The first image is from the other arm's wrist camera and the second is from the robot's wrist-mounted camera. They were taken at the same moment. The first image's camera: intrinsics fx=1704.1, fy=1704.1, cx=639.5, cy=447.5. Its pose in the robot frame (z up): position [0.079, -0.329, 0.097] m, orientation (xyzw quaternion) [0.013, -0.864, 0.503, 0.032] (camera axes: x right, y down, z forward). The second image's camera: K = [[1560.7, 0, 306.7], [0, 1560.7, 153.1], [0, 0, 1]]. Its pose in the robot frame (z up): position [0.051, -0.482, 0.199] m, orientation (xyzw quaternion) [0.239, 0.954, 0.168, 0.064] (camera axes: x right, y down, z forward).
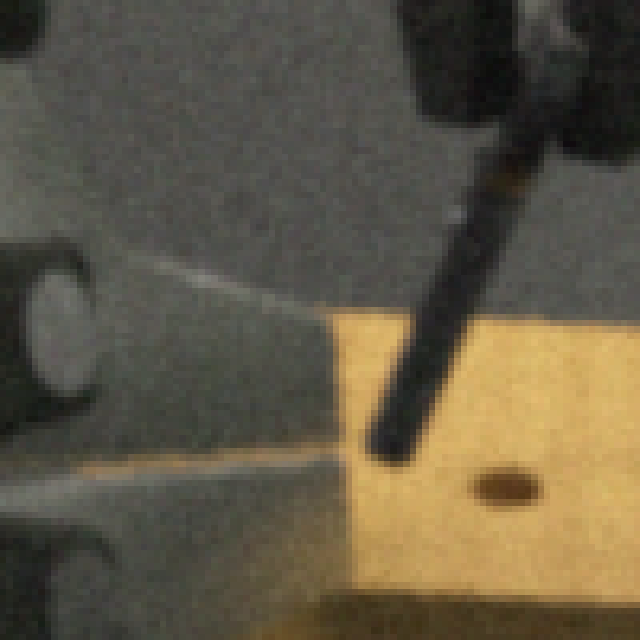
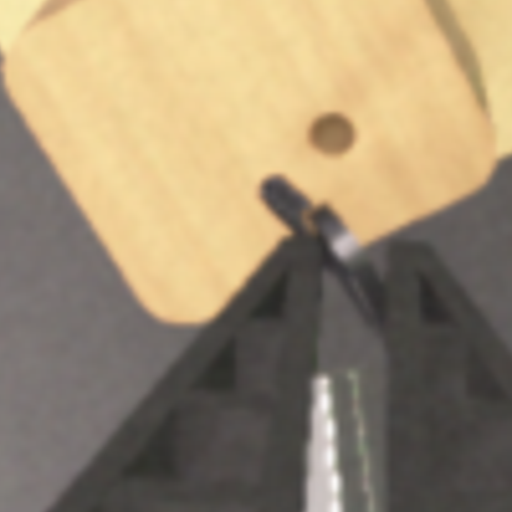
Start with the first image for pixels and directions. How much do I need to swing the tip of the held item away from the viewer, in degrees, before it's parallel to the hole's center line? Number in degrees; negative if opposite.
-7

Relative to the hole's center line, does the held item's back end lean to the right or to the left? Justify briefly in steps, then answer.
Tip at (387, 452)
30 mm back along its center line: (547, 66)
If it were straight, that would be at (385, 14)
The difference has a component of 163.0 px to the right
At about 17.03 px/mm, that's 163.0 / 17.03 = 9.6 mm
Its back end leans asin(9.6 / 30) = 19° that way, so its tip points to the left
Answer: Right
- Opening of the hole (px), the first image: (506, 487)
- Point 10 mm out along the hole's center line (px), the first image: (511, 359)
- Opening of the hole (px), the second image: (332, 136)
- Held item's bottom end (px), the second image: (274, 189)
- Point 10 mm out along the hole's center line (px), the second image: (330, 168)
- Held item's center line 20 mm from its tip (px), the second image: (328, 245)
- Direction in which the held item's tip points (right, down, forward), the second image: [-0.29, -0.26, 0.92]
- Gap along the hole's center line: 3.2 mm
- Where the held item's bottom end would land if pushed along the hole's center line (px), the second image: (275, 179)
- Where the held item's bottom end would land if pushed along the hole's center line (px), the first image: (387, 492)
